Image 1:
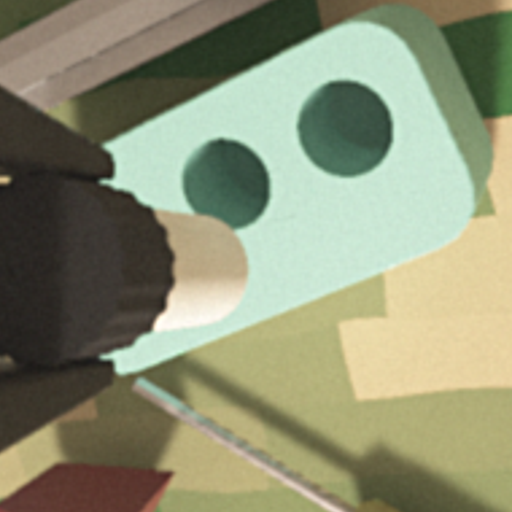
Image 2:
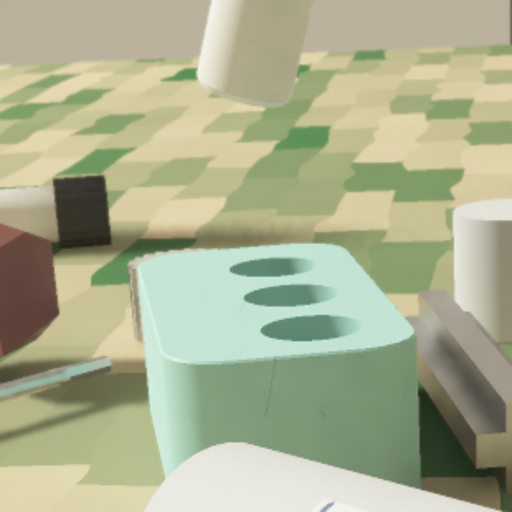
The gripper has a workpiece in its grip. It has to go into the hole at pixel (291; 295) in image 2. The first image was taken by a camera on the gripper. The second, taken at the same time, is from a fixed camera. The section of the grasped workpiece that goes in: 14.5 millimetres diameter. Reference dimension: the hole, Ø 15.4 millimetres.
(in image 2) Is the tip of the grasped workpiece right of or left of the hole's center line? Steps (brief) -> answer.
Tip at (242, 92), hole at (291, 295)
Gap along the axis ≈ 32.6 mm
Pushed straight in, it lands at (256, 305)
Its miss has a component of 34.9 px left
Scale that way ≈ 6.26 px/mm
Offset = 34.9 / 6.26 = 5.6 mm
=> Left
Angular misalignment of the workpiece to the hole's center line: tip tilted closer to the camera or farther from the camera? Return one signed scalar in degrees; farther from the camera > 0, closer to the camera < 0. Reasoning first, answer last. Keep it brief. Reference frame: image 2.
If it were straight, the workpiece would be seen about 83° from end-on
It's seen about 76° from end-on
Its back end leans 83 - 76 = 7° closer to the camera, so its tip points farther from the camera
=> 7
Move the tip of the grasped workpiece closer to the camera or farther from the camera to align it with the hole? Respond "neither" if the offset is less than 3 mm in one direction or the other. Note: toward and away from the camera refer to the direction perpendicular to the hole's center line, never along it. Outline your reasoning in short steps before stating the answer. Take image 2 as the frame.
Image 2: tip at (242, 92), hole at (291, 295)
Image 1: tip at (199, 269), hole at (225, 184)
Let g be the gap along the axis, d the offset away from image 2's camera, and s the offset to the right in image 2
s ≈ -5.6 mm
In image 2 it looks 30.4 mm out along the axis: 0.97 g + 0.23 d = 30.4
In image 1 it looks 9.6 mm out along the axis: 0.41 g + 0.87 d - 0.26 s = 9.6
Solving: g = 32.8 mm, d = -6.1 mm
=> Farther
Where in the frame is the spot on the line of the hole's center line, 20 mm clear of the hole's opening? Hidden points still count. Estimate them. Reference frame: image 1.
(180, 217)
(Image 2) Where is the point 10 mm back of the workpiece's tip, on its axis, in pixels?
(257, 25)
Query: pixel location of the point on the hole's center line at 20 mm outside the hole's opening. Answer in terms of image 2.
(283, 168)
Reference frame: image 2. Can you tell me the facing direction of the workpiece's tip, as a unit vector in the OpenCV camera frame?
[-0.24, 0.84, 0.49]
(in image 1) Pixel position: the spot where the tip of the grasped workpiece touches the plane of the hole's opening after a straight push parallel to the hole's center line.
(270, 206)
